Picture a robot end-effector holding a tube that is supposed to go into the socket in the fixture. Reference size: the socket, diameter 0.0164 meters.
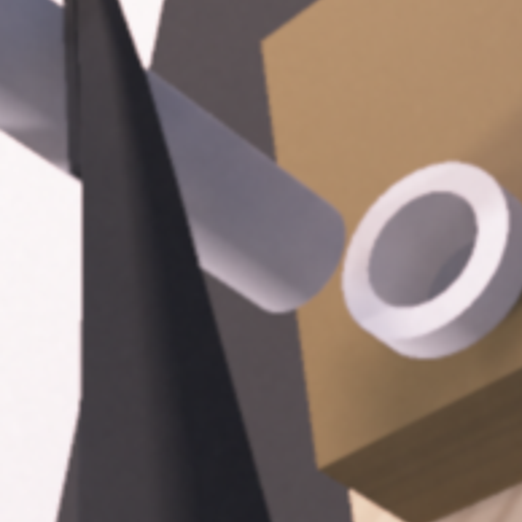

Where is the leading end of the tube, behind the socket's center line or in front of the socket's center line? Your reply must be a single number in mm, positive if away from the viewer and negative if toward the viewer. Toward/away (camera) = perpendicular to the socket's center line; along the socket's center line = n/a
+9.3
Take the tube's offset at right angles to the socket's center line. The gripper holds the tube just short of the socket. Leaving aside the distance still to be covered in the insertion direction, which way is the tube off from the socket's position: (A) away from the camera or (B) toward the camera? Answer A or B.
A
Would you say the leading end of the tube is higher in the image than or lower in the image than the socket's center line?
Lower
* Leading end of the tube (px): (296, 255)
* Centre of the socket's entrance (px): (421, 248)
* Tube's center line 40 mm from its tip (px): (67, 94)
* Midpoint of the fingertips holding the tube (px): (29, 35)
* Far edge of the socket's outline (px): (384, 223)
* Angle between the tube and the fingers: 90 degrees
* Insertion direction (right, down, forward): [0.74, 0.53, 0.41]
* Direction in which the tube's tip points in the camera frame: [0.75, 0.53, 0.41]
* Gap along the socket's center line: 7.3 mm
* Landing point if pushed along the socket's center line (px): (333, 282)
